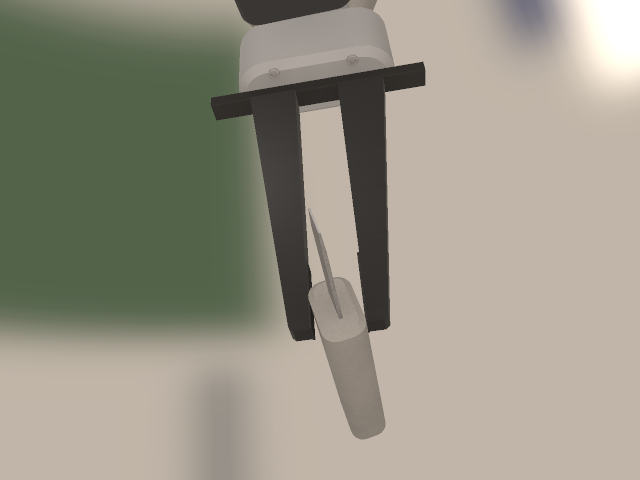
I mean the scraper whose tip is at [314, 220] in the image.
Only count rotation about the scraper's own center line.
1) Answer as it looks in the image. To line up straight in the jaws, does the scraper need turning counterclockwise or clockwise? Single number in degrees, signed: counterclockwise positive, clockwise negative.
-14
